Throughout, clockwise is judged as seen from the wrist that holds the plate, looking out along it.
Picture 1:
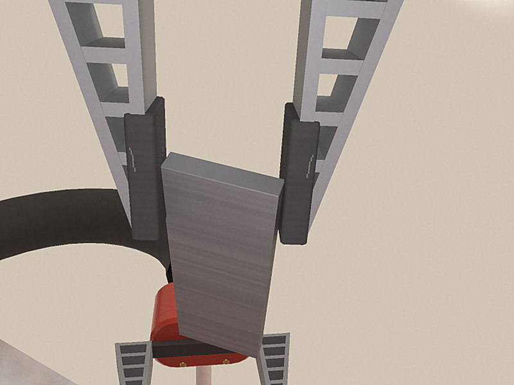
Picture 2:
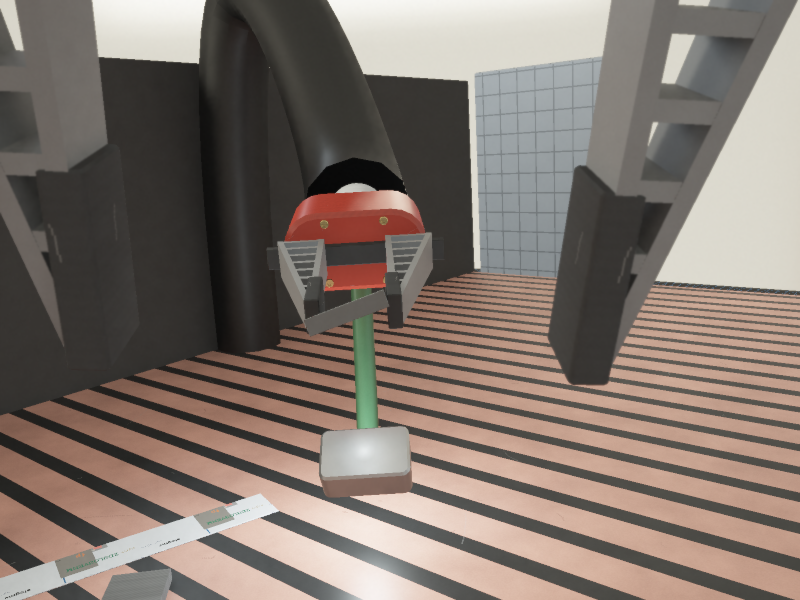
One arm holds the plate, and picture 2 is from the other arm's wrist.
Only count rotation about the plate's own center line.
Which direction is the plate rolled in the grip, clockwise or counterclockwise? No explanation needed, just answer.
clockwise
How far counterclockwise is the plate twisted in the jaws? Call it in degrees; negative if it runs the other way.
-17.3
